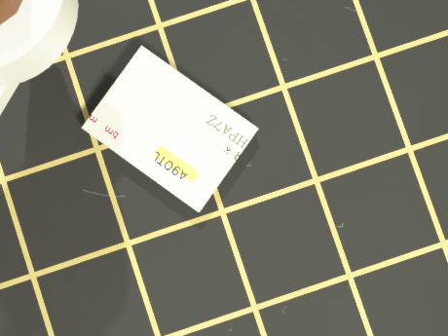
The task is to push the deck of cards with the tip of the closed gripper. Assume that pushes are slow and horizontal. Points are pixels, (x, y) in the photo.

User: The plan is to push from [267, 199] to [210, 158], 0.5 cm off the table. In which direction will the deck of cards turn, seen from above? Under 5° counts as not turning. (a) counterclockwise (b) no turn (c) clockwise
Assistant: b
